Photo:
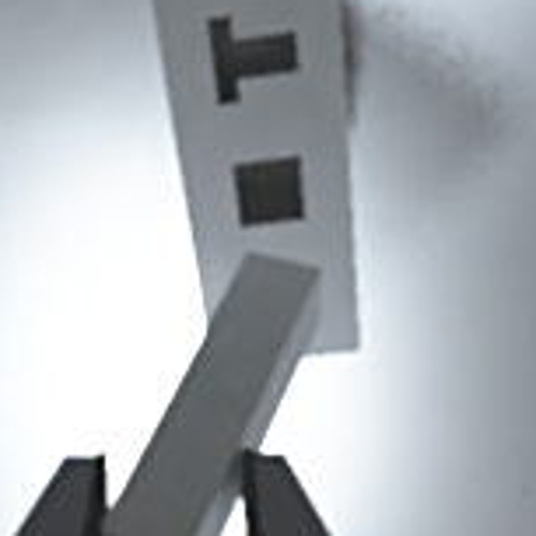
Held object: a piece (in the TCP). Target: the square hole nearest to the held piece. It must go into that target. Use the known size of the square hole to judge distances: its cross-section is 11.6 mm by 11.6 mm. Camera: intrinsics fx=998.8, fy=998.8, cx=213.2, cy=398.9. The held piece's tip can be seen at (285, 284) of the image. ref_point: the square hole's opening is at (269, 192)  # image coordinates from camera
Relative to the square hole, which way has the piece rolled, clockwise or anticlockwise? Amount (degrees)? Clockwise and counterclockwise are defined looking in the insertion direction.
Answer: 8 degrees clockwise

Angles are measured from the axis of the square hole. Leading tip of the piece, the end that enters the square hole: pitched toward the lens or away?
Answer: Toward the lens

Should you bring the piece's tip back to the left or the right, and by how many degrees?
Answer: The left, 26°

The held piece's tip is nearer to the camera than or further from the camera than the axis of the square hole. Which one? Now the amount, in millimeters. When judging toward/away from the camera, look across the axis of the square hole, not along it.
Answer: 0.0 mm

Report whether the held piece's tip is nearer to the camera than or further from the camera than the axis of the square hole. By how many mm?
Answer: 0.0 mm

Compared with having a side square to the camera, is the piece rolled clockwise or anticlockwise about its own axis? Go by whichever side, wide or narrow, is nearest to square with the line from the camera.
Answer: Anticlockwise

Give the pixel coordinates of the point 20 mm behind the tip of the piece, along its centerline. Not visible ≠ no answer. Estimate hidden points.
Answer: (234, 389)

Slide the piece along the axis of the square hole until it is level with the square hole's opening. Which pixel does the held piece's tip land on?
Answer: (269, 192)

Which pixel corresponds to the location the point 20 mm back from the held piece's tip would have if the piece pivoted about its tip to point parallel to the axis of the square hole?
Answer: (297, 355)
